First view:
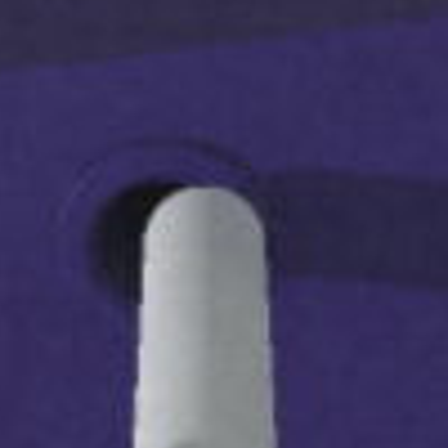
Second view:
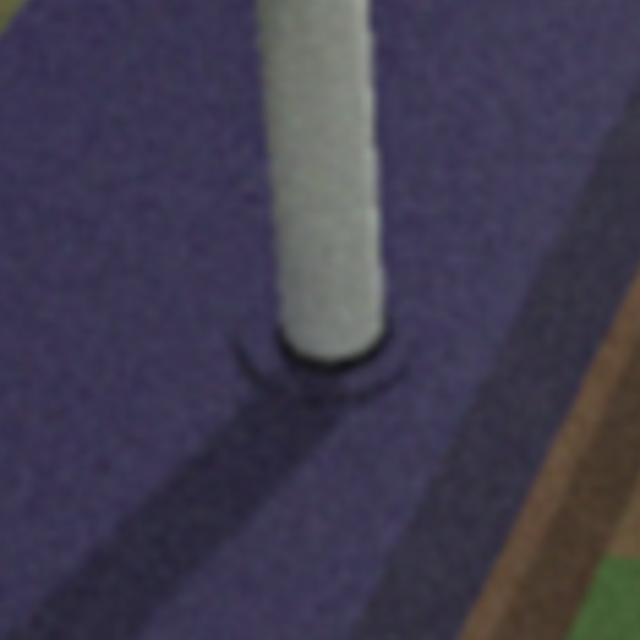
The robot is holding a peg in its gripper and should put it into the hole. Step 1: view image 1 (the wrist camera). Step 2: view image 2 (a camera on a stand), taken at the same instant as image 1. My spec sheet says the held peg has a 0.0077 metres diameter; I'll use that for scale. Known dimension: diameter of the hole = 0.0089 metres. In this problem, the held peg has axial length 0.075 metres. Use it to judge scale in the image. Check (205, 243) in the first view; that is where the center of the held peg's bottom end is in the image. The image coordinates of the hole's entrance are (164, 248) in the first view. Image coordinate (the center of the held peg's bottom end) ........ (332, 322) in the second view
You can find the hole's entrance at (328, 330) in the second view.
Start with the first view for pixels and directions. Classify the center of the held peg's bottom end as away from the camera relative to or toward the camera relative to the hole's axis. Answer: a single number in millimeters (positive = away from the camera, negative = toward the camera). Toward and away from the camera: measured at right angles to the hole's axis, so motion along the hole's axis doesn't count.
-2

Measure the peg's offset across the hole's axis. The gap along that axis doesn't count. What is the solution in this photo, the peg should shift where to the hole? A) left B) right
A

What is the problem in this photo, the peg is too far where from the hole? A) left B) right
B

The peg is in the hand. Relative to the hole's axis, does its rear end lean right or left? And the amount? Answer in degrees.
0 degrees
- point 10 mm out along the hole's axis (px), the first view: (161, 310)
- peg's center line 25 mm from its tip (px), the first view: (205, 417)
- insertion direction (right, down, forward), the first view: [0.00, -0.18, 0.98]
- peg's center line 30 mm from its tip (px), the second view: (312, 19)
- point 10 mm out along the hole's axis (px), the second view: (322, 238)
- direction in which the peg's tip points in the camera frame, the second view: [-0.04, 0.64, 0.77]
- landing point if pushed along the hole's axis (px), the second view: (334, 360)
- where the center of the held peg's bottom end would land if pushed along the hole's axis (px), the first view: (205, 218)
